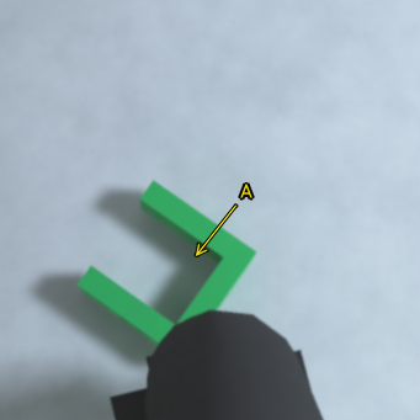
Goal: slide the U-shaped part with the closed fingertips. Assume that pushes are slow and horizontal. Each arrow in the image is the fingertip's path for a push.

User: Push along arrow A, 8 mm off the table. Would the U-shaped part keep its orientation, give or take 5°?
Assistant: Yes.
